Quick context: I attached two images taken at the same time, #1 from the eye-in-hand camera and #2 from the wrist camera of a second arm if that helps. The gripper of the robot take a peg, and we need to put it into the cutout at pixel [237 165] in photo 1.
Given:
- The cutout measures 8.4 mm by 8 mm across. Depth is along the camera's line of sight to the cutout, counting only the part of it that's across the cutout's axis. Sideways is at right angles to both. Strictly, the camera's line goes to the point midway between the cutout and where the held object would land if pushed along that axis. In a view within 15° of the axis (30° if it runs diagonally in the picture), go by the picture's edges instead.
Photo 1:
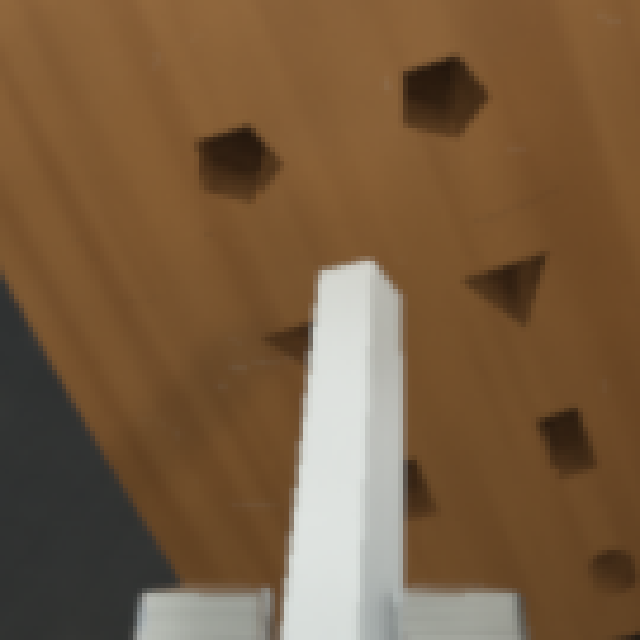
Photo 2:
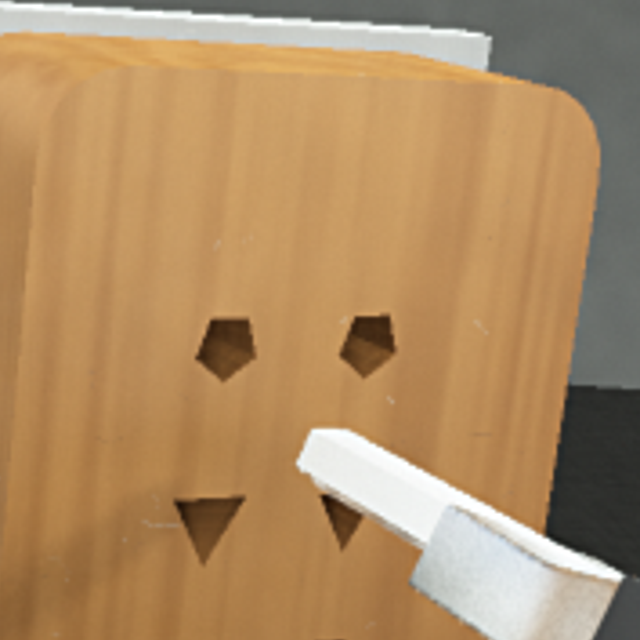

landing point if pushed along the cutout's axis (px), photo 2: (275, 428)

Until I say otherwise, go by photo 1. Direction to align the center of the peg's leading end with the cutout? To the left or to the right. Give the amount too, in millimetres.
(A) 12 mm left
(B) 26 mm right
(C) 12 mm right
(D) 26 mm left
A
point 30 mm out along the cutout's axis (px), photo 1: (202, 346)
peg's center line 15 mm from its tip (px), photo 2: (391, 493)
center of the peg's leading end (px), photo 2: (325, 455)
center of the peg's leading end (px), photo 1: (356, 295)

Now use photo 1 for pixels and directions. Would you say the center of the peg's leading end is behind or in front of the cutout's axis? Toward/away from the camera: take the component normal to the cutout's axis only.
behind

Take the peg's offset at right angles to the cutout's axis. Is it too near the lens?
No
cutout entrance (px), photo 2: (227, 346)
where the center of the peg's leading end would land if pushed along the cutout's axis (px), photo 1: (355, 231)
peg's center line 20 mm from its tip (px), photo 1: (348, 439)
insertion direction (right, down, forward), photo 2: [-0.46, -0.29, 0.84]

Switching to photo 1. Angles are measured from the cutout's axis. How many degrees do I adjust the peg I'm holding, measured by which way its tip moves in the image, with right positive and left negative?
-2°

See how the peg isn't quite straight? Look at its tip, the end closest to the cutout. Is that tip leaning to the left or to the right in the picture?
Right

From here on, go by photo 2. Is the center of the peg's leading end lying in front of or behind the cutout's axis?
behind
